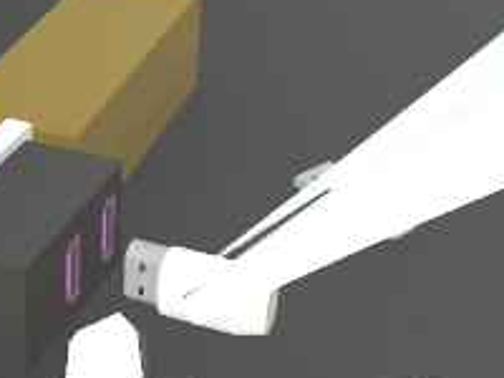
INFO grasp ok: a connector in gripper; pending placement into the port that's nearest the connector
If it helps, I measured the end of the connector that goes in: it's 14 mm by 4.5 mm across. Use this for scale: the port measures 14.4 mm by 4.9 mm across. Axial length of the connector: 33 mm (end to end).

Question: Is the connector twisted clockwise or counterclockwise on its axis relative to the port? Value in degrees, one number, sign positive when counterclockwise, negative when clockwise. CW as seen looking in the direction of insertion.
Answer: -0.9
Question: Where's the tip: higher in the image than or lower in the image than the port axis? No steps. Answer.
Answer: higher
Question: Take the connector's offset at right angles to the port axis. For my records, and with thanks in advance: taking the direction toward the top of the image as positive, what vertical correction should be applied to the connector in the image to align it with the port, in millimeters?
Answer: -3 mm
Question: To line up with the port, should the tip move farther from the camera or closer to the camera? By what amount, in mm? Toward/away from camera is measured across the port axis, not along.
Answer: farther, 2 mm
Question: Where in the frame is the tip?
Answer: (127, 269)
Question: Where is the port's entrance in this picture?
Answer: (72, 271)
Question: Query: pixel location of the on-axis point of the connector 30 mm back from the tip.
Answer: (256, 303)
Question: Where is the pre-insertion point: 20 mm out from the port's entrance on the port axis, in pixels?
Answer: (154, 292)
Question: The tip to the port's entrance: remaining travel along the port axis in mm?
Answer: 14 mm
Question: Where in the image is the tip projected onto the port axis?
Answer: (127, 285)
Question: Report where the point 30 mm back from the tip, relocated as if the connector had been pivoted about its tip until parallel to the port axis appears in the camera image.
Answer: (256, 301)
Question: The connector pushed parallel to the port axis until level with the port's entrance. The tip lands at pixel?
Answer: (72, 256)
